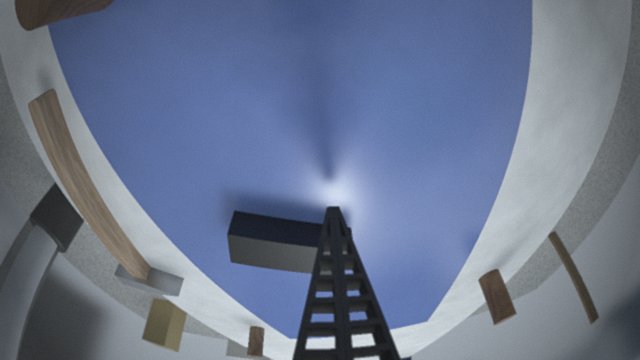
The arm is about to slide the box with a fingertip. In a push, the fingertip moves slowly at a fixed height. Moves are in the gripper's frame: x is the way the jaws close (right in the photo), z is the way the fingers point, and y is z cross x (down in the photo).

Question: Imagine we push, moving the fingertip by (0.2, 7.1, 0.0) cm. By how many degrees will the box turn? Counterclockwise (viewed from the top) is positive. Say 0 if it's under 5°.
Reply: -43
